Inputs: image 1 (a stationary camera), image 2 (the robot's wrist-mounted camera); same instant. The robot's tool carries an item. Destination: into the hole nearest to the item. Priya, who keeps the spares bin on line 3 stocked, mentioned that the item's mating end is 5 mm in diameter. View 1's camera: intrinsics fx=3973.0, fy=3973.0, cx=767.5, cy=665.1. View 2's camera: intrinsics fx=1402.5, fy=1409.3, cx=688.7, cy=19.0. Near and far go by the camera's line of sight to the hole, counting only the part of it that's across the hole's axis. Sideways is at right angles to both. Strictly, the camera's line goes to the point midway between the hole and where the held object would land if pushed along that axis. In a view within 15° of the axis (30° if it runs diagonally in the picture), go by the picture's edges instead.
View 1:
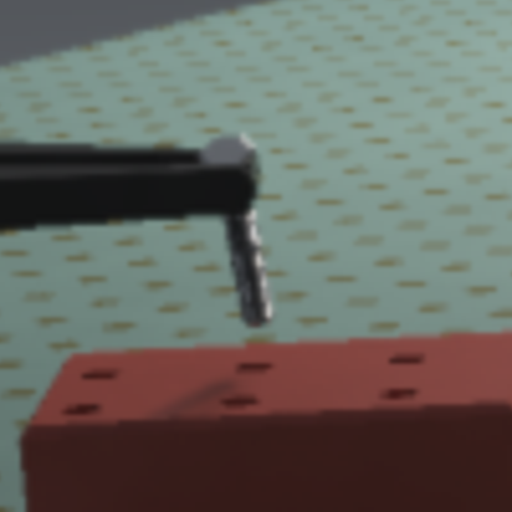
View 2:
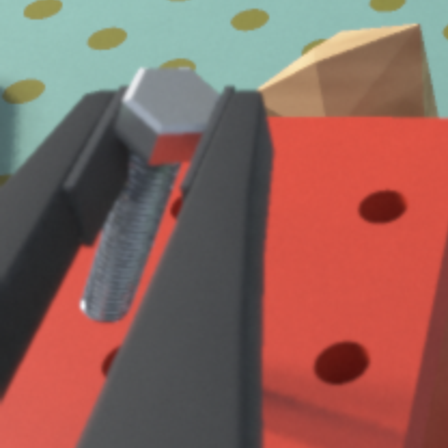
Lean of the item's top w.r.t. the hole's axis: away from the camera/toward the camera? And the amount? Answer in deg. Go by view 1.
Toward, 25°
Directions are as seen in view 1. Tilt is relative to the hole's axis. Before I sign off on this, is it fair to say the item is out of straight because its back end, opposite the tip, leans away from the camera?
No
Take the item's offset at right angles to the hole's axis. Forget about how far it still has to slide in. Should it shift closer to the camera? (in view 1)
Yes
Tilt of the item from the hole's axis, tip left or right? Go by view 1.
Right
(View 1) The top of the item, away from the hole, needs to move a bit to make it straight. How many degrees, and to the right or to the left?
5° to the right
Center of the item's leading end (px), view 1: [258, 318]
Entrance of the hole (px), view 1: [254, 367]
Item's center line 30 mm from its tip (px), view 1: [227, 158]
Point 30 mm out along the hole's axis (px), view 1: [237, 173]
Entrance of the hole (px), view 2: [130, 361]
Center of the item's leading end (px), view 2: [105, 304]
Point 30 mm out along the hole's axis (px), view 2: [54, 143]
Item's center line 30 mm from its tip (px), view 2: [172, 107]
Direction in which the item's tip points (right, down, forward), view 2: [-0.43, 0.71, 0.56]
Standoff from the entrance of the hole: 7.4 mm
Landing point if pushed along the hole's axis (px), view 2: [122, 353]
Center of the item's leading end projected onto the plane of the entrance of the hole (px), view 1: [262, 364]
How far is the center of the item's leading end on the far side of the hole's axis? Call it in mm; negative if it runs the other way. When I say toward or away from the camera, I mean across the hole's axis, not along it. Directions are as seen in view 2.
1.6
